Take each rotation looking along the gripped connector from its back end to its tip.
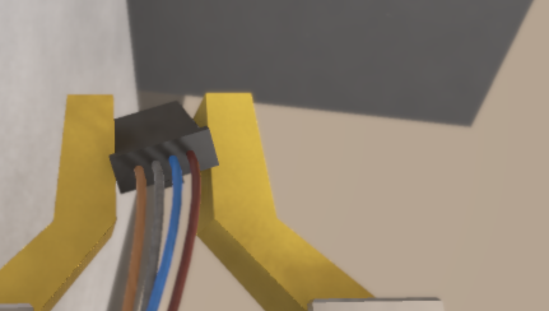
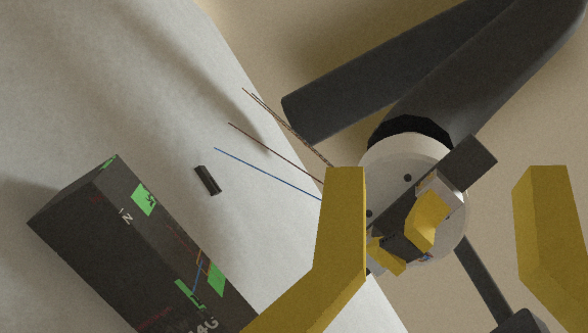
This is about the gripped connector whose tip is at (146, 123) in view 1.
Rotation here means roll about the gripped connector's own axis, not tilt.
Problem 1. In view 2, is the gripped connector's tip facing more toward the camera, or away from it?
Toward
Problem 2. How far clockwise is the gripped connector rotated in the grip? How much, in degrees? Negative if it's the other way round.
-17
